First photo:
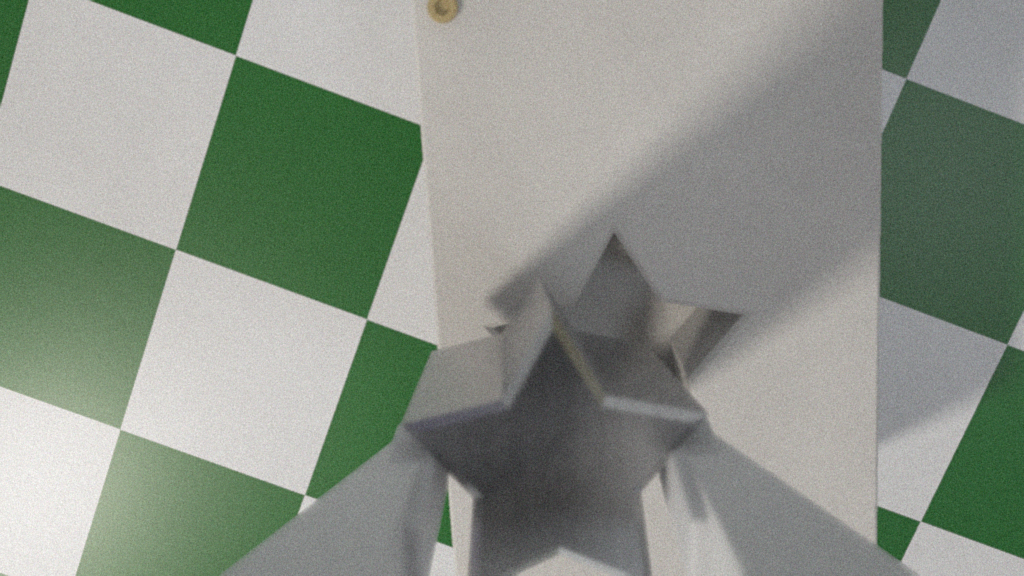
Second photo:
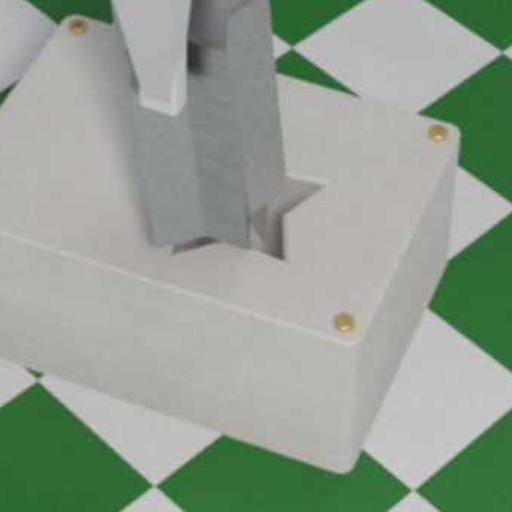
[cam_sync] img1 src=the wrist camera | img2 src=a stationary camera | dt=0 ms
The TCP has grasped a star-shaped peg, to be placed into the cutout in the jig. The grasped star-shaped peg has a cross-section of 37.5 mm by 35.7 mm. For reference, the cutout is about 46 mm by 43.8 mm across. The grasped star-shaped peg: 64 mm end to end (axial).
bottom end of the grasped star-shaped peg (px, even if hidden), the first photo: [539, 380]
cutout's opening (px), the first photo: [619, 361]
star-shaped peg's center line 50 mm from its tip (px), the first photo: [551, 444]
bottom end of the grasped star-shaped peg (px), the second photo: [210, 209]
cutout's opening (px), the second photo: [234, 198]
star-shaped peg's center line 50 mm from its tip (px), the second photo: [190, 51]
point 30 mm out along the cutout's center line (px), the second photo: [235, 114]
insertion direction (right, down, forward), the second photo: [-0.04, 0.77, 0.64]
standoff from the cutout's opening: 1.04 cm
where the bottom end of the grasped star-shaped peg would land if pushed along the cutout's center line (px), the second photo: [211, 237]
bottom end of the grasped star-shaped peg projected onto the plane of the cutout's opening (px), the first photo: [539, 364]
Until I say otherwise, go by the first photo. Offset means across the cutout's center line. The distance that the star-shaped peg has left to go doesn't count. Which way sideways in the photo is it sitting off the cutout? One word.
left
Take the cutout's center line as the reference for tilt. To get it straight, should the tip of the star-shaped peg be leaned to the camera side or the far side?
Lean it 6.7° to the camera side.
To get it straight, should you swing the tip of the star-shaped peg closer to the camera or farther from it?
closer
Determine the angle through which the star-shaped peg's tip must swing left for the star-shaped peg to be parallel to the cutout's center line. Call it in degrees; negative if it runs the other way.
-2.8
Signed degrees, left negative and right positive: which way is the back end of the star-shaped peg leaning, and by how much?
+2.8°
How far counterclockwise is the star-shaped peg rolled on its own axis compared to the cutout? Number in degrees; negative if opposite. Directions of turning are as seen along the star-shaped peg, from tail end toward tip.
-1.4
